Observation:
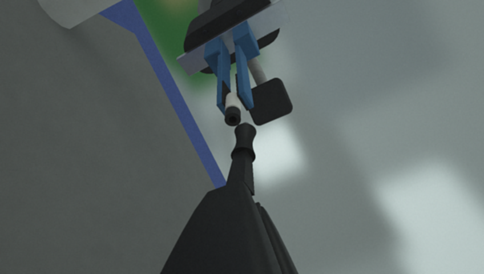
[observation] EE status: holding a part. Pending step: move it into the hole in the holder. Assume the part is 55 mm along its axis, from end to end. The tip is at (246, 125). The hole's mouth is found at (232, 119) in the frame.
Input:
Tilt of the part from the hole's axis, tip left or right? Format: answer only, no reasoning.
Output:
Right
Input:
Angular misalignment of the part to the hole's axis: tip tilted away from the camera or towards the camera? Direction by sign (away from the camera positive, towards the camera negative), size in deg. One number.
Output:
0
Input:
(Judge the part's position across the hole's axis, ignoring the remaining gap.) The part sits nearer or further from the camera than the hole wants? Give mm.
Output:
Nearer, 3.1 mm.
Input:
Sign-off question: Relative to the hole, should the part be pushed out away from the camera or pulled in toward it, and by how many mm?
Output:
Out away from the camera, 3.1 mm
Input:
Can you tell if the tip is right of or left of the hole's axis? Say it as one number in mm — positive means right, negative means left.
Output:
6.8
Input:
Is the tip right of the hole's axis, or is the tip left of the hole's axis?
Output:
Right
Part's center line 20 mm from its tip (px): (243, 152)
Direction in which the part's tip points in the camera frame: [0.08, -0.62, 0.78]
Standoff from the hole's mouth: 9.2 mm
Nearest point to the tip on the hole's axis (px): (232, 130)
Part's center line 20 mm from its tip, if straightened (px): (247, 152)
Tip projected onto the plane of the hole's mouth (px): (245, 114)
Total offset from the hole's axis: 7.5 mm
